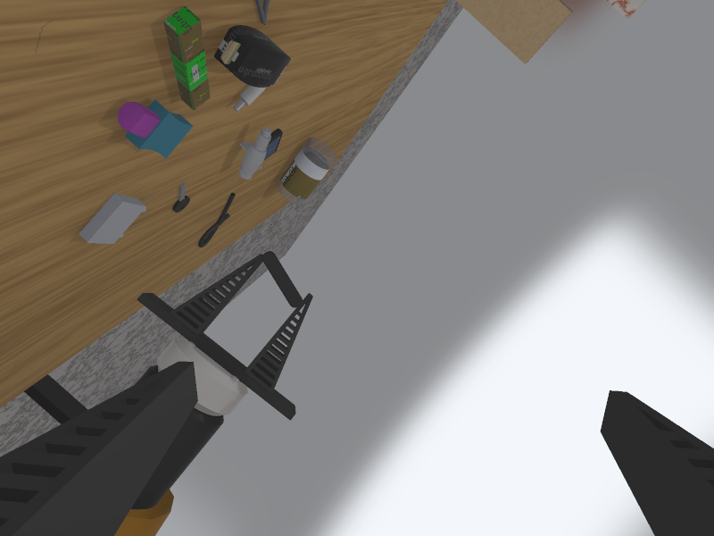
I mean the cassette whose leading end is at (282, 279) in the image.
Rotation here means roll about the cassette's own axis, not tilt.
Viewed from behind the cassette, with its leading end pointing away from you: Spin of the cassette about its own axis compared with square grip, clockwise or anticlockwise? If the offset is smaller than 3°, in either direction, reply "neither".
anticlockwise
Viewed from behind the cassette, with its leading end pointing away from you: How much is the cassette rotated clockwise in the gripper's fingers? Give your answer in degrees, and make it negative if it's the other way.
-19
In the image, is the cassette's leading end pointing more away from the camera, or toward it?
toward
